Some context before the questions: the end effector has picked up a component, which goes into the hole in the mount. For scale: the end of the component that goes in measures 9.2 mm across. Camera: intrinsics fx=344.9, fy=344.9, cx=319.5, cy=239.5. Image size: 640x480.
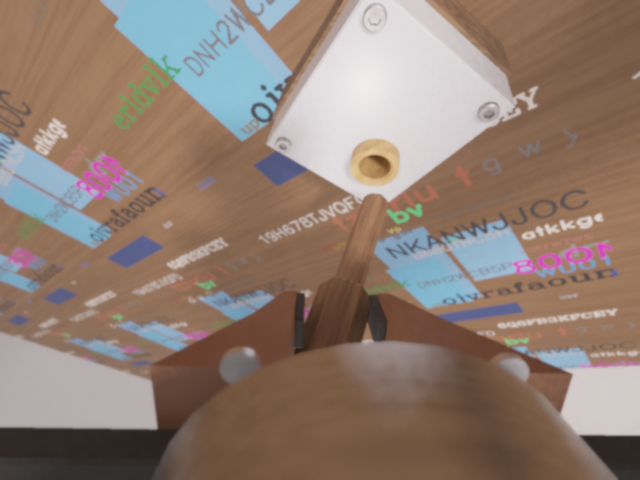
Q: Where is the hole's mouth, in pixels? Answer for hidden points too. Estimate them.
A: [374, 169]
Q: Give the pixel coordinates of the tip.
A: [376, 200]
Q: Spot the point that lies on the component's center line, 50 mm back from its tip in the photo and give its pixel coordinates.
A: [335, 325]
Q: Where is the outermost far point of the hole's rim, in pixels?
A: [373, 180]
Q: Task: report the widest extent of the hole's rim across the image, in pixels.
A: 32 px
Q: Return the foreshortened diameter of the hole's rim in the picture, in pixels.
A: 24 px
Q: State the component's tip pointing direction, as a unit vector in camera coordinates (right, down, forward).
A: [0.32, -0.76, 0.56]
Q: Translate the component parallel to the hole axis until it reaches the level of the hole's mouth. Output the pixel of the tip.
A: [378, 175]
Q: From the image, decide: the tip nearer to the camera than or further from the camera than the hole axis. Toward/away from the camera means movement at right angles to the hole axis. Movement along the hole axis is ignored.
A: further
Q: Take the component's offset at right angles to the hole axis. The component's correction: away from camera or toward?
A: Toward the camera.
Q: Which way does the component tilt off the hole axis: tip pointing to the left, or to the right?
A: right
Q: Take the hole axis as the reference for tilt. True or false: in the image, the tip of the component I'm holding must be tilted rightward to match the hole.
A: False
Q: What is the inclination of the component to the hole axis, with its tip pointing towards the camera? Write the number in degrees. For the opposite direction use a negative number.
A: -1
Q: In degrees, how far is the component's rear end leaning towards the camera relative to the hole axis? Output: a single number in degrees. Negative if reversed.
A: 1
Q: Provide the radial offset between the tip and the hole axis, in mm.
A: 3.8 mm
